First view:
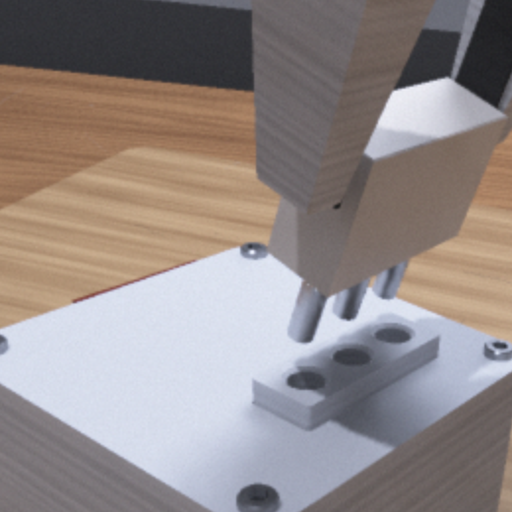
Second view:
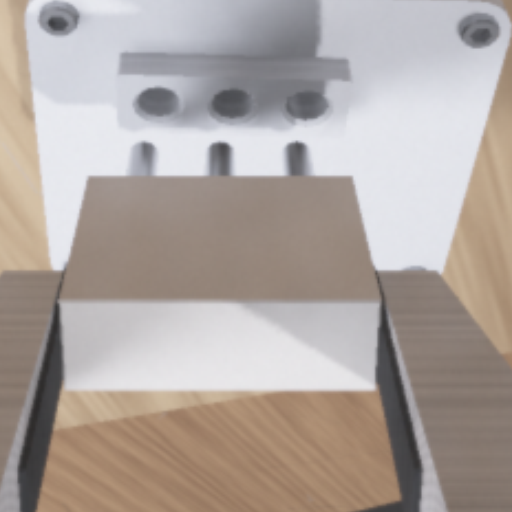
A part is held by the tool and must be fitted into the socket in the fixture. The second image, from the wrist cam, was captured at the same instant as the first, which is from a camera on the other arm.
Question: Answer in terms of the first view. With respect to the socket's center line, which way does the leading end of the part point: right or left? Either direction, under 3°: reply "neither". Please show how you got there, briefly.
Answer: Leading end at [344, 312]
30 mm back along its center line: [396, 164]
If it were straight, that would be at [352, 142]
The difference has a component of 44.6 px right
At about 6.29 px/mm, that's 44.6 / 6.29 = 7.1 mm
Its back end leans asin(7.1 / 30) = 14° that way, so its leading end points left
Answer: Left
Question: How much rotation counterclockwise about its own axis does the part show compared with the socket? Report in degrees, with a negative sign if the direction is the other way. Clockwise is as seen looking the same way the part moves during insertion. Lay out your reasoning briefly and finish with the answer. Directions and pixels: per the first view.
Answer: Across its leading end, its midline runs from [335, 305] to [353, 318]
Matched to the socket, that would run from [335, 305] to [353, 319]
So it's rolled about 2° counterclockwise
Answer: 2
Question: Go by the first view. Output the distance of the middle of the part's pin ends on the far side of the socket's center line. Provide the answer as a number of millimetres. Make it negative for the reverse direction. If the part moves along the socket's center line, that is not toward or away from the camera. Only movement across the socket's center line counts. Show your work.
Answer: The first view: leading end at [344, 312], socket at [352, 354]
The second view: leading end at [220, 154], socket at [233, 107]
Let g be the gap along the axis, d the offset away from the first view's camera, and s the offset to the right in the first view
s ≈ -1.8 mm
In the first view it looks 7.4 mm out along the axis: 0.88 g + 0.47 d = 7.4
In the second view it looks -2.1 mm across the axis (right is positive): -0.81 d - 0.58 s = -2.1
Solving: g = 6.3 mm, d = 3.9 mm
Answer: 3.9
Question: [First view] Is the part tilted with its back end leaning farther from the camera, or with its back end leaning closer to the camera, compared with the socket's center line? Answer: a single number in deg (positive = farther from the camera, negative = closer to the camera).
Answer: -11
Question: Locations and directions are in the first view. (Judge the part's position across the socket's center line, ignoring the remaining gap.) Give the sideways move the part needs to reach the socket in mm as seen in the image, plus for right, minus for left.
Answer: +1.8 mm
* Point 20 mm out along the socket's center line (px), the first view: [358, 248]
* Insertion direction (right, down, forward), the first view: [-0.09, 0.84, 0.54]
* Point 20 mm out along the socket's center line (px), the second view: [234, 215]
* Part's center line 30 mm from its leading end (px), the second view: [220, 293]
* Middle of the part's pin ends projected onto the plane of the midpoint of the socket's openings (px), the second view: [220, 122]
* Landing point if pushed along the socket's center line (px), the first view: [342, 343]
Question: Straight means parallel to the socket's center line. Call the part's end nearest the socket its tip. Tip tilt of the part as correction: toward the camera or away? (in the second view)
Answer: As correction, the tip should be tilted 17° toward the camera.
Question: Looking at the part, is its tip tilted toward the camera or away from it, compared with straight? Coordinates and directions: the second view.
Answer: away
